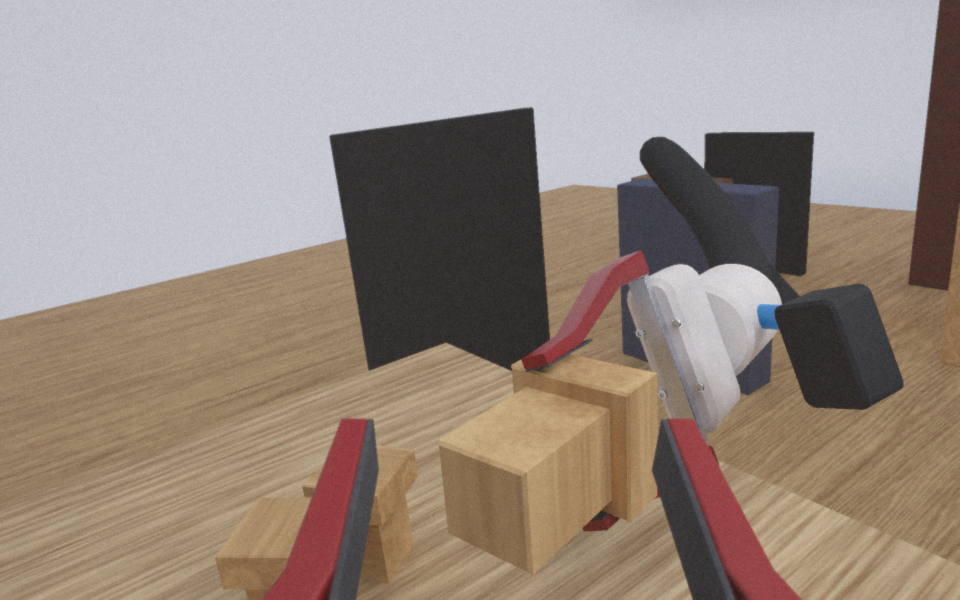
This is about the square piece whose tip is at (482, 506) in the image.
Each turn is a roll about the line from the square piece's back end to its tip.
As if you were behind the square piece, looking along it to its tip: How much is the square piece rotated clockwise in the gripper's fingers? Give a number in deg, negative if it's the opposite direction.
-22
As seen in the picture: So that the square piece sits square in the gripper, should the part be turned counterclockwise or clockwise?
Counterclockwise
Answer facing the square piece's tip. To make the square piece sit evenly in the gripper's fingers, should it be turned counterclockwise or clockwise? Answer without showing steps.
Counterclockwise
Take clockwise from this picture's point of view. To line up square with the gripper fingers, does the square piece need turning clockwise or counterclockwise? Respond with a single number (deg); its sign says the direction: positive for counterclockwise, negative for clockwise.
22
